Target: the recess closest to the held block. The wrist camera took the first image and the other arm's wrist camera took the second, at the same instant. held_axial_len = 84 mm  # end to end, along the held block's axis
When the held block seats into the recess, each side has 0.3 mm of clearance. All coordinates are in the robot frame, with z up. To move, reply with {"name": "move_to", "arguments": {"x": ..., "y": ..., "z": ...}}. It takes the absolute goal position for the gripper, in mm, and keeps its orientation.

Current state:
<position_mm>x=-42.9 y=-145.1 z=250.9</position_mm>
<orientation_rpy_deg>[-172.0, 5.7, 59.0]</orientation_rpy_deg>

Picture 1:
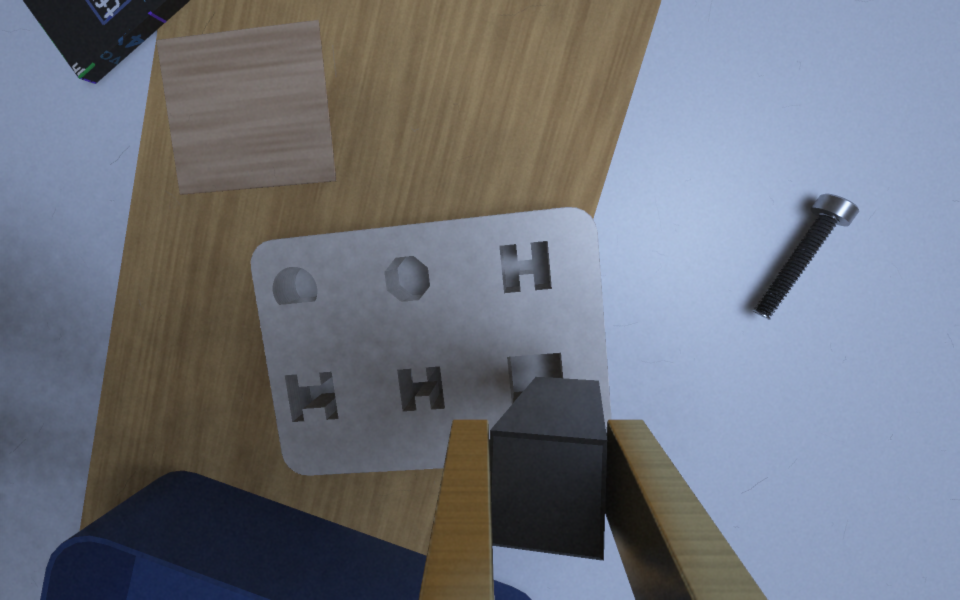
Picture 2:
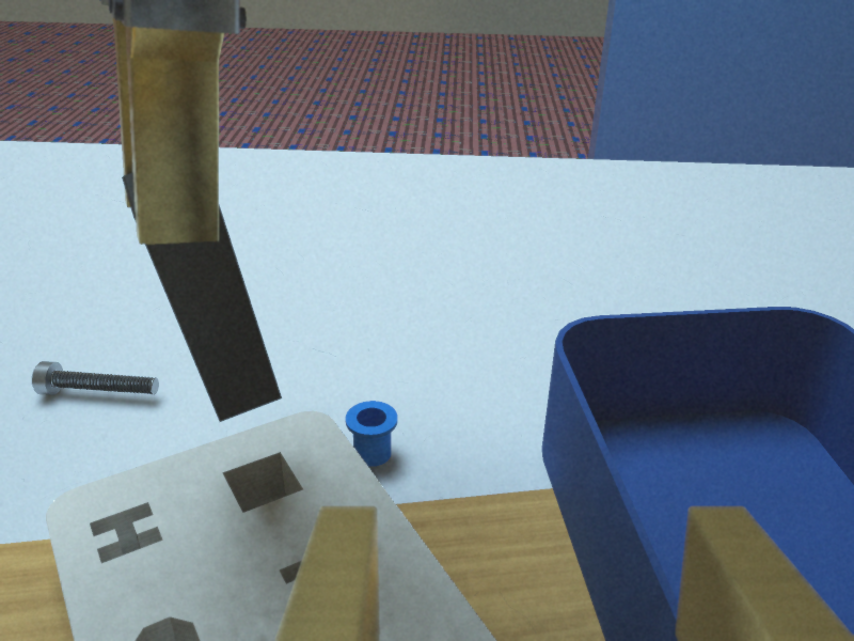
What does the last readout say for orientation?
[-172.0, 5.7, 59.0]
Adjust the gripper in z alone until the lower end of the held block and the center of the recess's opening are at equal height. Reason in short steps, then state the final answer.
Now at x=-42.9 y=-145.1 z=250.9
Move by x=0.0 y=0.0 z=-33.9
x: -42.9 + 0.0 = -42.9
y: -145.1 + 0.0 = -145.1
z: 250.9 - 33.9 = 217.0
=> {"name": "move_to", "arguments": {"x": -42.9, "y": -145.1, "z": 217.0}}
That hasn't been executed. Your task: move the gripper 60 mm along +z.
{"name": "move_to", "arguments": {"x": -42.9, "y": -145.1, "z": 310.9}}
